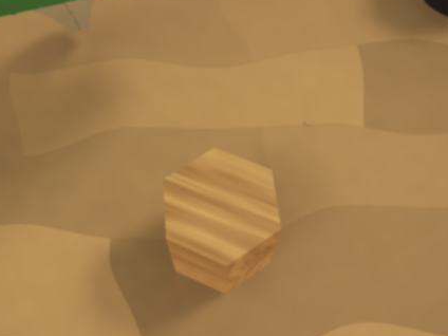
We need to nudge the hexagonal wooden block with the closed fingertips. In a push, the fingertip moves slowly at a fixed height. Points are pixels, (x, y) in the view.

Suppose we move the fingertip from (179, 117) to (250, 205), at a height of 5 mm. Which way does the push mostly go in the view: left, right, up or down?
down

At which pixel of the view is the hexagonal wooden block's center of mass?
(220, 224)

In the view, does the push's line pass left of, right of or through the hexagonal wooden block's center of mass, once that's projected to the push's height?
Right of it

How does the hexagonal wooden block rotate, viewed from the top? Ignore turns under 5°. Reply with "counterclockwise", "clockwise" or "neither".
clockwise
